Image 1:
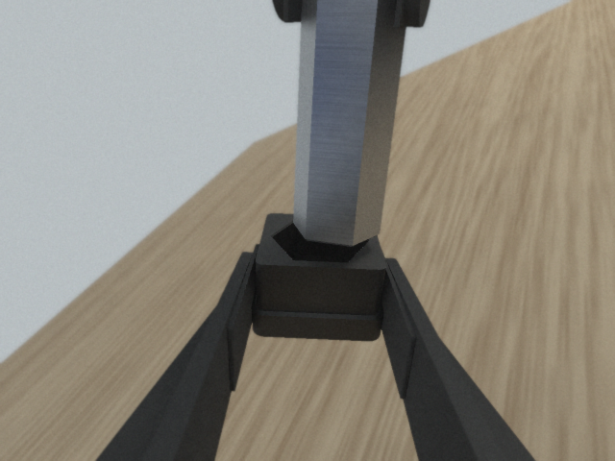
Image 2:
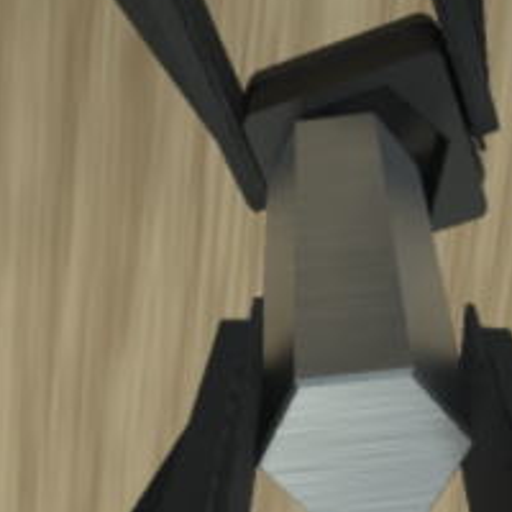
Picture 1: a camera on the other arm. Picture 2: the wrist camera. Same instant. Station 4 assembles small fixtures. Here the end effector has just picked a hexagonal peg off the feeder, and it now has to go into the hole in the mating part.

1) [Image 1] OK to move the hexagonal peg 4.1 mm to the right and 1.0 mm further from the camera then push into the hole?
No. That move goes the wrong way. Swing the hexagonal peg's back end 7° nearer to the camera, pivoting on its leading end. Turn it 13° anticlockwise, as seen from its back end. Move the hexagonal peg 4.1 mm to the left and 1.0 mm further from the camera. Then push it straight in.
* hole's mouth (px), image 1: [320, 237]
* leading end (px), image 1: [335, 230]
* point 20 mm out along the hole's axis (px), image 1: [324, 171]
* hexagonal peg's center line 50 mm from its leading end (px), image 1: [351, 30]
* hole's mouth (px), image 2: [367, 167]
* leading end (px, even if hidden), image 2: [342, 175]
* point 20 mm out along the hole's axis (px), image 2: [371, 213]
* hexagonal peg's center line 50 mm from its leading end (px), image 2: [357, 363]
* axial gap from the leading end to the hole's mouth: 3.4 mm
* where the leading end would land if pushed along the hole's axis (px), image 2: [342, 168]
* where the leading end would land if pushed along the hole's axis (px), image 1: [334, 240]
